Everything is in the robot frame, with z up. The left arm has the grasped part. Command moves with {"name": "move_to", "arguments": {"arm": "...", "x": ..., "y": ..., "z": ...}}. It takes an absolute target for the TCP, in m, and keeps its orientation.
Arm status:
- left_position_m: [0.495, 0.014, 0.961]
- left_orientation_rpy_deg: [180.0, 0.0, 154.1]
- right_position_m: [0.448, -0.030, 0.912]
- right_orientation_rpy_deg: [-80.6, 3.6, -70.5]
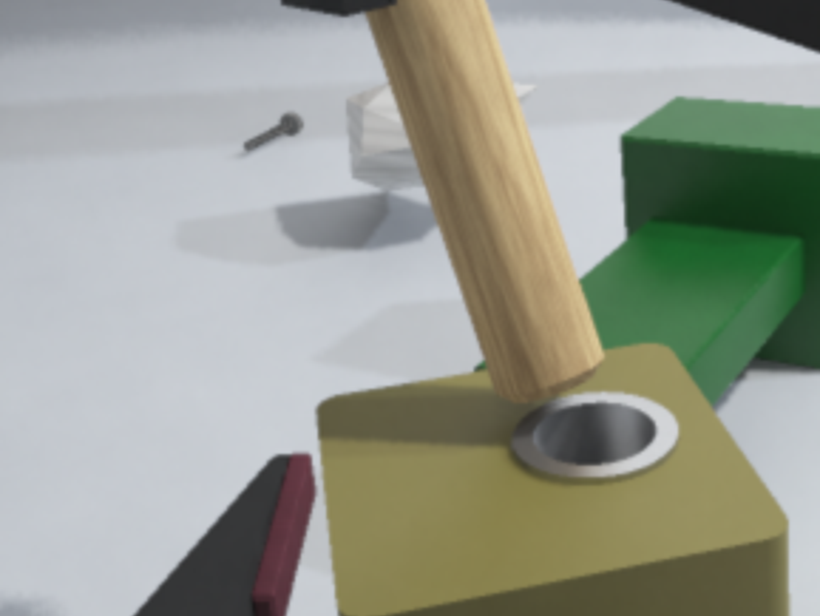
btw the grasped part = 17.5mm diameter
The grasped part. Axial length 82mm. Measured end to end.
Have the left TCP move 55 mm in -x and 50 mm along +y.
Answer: {"name": "move_to", "arguments": {"arm": "left", "x": 0.440, "y": 0.064, "z": 0.961}}
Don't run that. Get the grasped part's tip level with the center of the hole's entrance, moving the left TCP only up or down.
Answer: {"name": "move_to", "arguments": {"arm": "left", "x": 0.495, "y": 0.014, "z": 0.957}}
